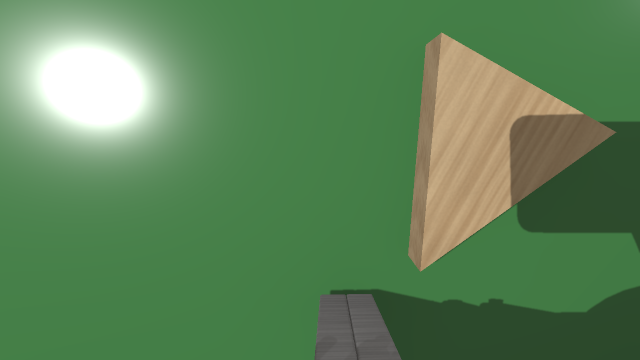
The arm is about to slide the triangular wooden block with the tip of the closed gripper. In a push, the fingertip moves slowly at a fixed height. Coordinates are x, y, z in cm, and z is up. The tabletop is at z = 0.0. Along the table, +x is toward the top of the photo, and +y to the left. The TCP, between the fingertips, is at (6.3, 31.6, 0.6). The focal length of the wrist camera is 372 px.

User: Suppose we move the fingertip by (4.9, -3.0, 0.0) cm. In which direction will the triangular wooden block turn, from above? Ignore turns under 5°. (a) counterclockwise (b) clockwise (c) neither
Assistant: a
